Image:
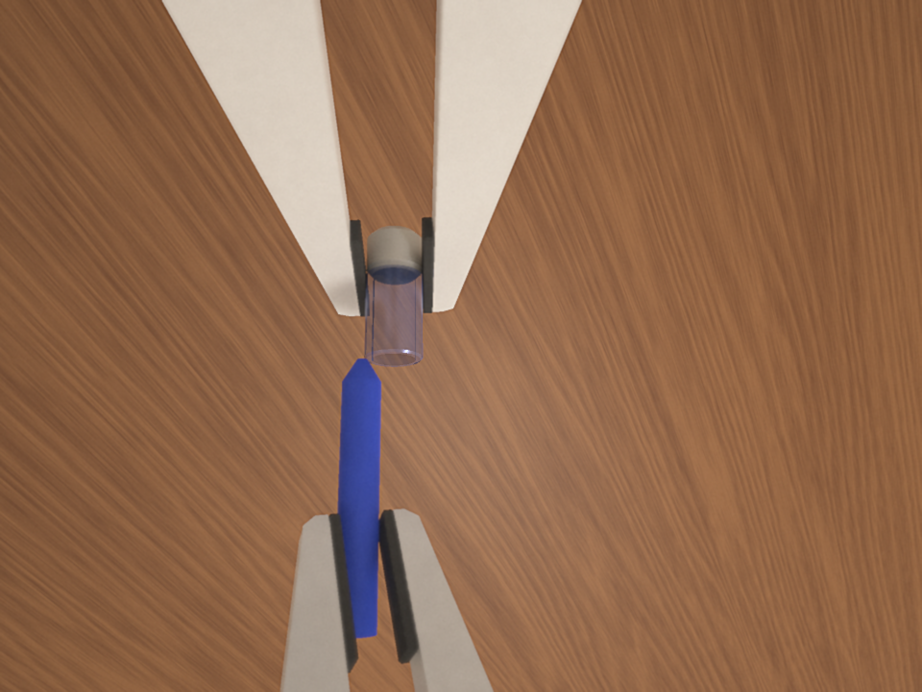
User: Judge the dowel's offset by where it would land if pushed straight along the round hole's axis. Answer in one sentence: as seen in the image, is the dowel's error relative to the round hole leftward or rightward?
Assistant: Its error is leftward.
